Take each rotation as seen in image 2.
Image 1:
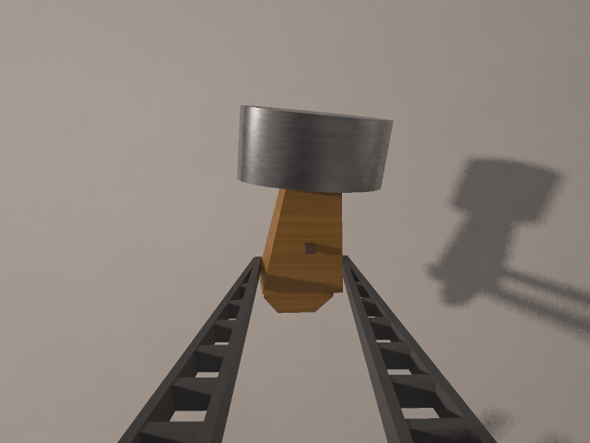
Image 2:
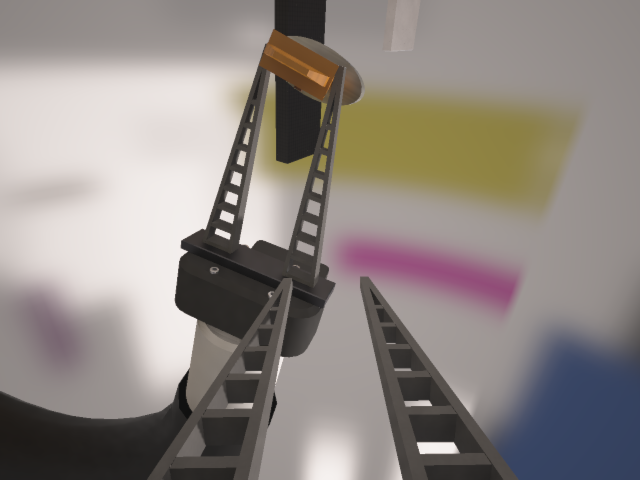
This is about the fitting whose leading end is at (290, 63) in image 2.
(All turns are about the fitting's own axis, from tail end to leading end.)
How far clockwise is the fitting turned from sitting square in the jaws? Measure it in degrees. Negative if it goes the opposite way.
11
